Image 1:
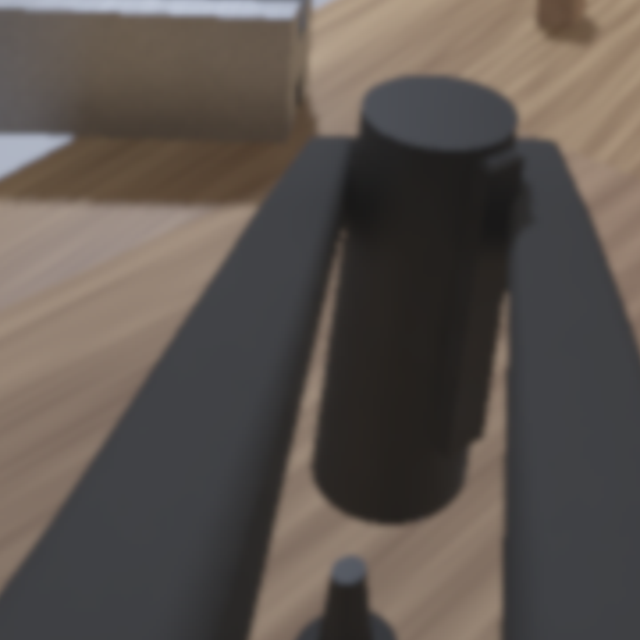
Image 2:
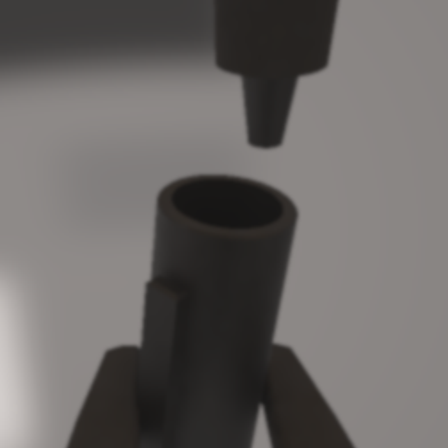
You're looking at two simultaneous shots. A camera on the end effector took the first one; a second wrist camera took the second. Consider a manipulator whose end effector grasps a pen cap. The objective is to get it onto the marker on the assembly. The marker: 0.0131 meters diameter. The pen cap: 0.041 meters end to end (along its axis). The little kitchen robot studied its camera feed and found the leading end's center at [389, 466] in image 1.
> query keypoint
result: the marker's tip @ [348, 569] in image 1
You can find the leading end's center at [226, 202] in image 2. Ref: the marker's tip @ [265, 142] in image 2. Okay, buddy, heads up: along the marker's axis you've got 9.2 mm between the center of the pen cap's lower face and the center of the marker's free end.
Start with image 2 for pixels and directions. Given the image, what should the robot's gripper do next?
Swing the pen cap's tail end 4.8° right, pivoting on its leading end. Shift the pen cap 4.1 mm right and 2.5 mm towards the camera. Then guide it straight on.

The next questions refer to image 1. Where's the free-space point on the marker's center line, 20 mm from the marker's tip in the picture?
[358, 390]

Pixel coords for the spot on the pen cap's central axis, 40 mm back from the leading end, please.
[439, 120]

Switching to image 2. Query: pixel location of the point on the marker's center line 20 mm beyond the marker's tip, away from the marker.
[254, 286]

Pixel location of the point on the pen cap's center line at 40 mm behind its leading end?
[195, 431]

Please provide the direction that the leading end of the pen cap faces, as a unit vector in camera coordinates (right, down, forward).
[0.03, -0.87, -0.49]

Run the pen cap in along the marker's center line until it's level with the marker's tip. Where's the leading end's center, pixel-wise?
[229, 133]

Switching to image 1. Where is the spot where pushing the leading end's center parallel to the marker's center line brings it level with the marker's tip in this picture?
[385, 547]

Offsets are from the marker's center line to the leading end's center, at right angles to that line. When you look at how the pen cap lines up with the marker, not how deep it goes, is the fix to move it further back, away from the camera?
No

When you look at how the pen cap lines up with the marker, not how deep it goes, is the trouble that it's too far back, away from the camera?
Yes
